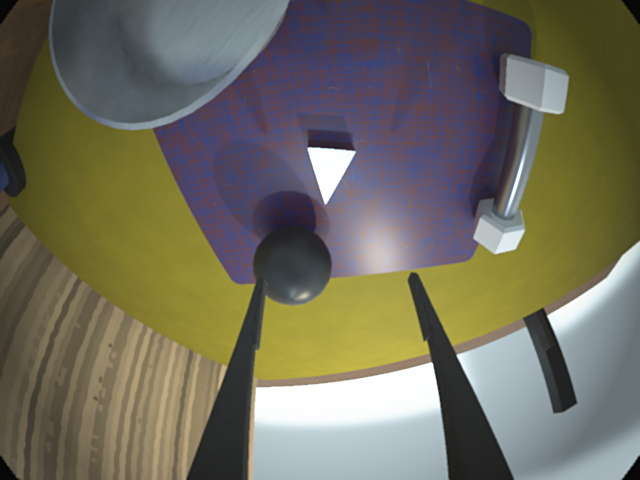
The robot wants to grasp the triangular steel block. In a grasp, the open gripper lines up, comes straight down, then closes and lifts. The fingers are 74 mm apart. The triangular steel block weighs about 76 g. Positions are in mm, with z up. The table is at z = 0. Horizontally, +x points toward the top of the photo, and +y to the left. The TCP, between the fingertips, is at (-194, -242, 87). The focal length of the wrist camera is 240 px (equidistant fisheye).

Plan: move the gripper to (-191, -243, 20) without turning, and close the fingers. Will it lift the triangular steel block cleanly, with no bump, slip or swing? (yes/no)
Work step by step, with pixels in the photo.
Open fingertips: (278, 199) and (383, 197)
Their height above the table: 20 mm
Way in: clear.
Between the pads: nothing. They close 5 mm short of it.
Answer: no
